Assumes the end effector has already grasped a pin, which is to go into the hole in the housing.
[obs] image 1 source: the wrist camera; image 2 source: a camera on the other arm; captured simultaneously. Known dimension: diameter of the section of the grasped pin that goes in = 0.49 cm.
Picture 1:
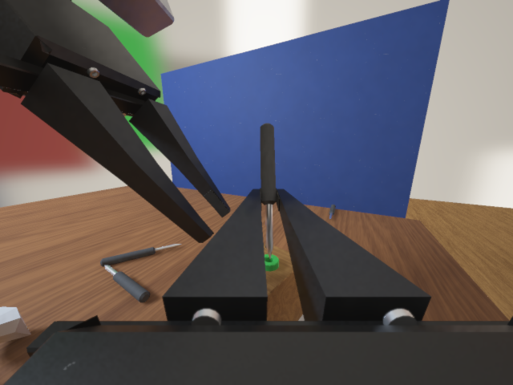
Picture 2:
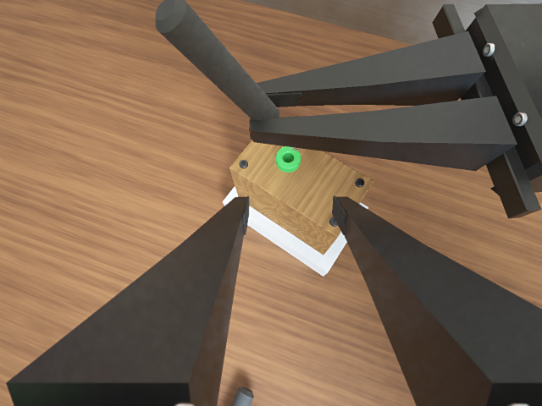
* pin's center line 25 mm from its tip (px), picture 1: [269, 218]
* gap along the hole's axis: 5 mm
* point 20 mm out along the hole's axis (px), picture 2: [290, 136]
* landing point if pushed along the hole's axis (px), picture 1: [269, 264]
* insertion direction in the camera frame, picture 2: [0.01, 0.34, 0.94]
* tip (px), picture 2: [300, 151]
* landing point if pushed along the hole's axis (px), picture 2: [300, 155]
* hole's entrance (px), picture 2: [288, 157]
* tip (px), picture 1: [270, 258]
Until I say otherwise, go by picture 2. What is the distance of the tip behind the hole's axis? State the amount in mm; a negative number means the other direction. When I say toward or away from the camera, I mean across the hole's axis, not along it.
2
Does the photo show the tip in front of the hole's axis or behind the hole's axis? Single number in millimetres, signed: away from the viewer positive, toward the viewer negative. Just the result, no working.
2
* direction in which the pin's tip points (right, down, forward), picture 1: [0.01, 0.98, -0.21]
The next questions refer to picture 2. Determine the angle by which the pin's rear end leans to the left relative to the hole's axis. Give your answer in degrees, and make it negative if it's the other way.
25
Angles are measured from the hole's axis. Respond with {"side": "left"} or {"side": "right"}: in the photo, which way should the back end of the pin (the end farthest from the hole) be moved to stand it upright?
{"side": "right"}
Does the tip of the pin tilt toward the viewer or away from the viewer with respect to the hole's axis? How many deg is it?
8° away
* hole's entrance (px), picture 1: [269, 259]
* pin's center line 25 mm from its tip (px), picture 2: [279, 129]
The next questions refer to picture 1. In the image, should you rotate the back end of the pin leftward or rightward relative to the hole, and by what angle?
Rightward, 3°
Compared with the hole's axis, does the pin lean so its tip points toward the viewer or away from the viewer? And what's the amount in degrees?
26° toward
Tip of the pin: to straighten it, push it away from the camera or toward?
Away
